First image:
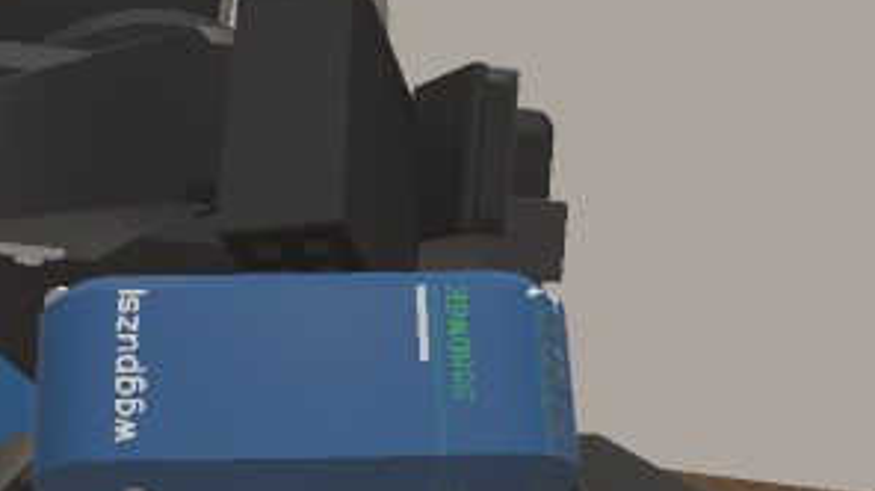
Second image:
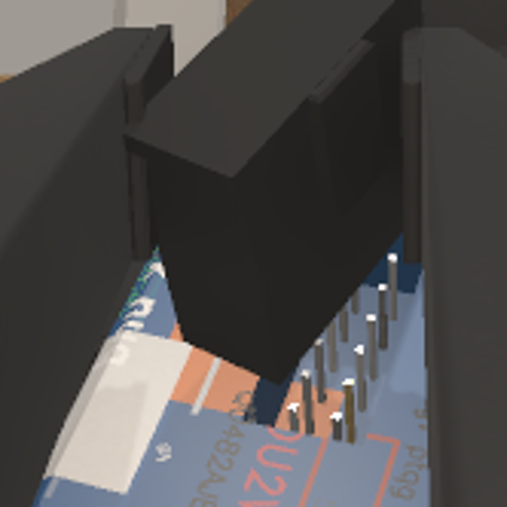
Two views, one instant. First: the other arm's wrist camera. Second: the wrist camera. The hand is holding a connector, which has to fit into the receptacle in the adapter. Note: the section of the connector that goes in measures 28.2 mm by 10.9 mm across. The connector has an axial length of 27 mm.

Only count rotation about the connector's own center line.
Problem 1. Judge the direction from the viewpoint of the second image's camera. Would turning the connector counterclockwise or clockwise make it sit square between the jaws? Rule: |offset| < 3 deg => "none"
counterclockwise
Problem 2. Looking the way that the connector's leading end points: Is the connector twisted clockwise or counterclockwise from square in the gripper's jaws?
clockwise
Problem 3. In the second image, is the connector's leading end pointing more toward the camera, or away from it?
away
